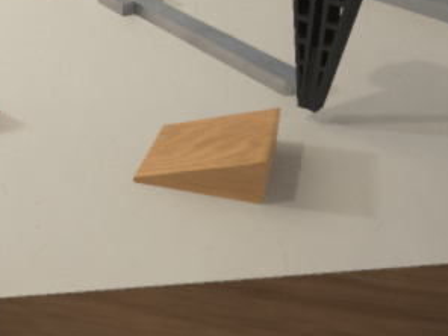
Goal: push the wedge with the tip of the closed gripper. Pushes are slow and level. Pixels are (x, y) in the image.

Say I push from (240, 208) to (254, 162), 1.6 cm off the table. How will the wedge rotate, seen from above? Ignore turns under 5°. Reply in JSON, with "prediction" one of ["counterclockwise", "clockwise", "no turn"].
{"prediction": "counterclockwise"}

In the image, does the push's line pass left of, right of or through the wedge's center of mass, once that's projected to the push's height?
Right of it

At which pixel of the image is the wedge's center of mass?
(224, 153)
